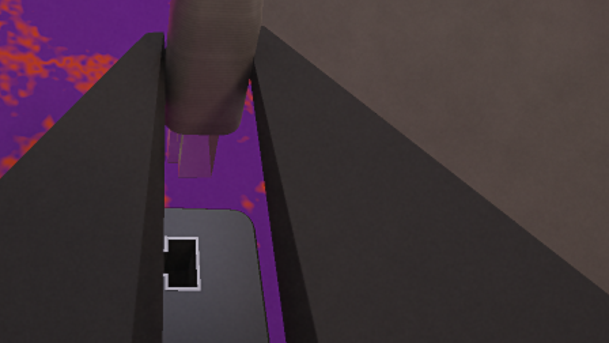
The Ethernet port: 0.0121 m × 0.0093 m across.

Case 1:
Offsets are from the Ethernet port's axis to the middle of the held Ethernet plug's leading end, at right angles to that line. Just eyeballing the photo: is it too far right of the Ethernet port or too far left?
It's too far left.
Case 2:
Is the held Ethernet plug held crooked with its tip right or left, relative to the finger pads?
left
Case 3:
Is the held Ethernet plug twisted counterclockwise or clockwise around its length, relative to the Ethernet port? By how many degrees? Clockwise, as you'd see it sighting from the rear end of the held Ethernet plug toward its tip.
0°
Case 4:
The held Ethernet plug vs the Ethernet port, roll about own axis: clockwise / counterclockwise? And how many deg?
0°
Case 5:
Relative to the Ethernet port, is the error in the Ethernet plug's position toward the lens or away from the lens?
Toward the lens
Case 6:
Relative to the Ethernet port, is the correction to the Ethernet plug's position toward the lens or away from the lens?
Away from the lens
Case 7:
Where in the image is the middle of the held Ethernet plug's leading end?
[193, 153]
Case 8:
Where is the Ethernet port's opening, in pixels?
[182, 262]
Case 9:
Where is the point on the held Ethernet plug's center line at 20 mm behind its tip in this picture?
[203, 86]
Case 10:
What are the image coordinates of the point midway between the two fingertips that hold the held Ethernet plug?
[205, 39]
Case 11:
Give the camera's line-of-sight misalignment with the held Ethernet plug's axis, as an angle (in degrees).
37
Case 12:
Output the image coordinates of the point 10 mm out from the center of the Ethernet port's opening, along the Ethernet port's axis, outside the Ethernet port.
[187, 239]
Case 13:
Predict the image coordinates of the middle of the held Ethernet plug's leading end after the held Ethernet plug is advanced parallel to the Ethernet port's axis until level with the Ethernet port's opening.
[171, 263]
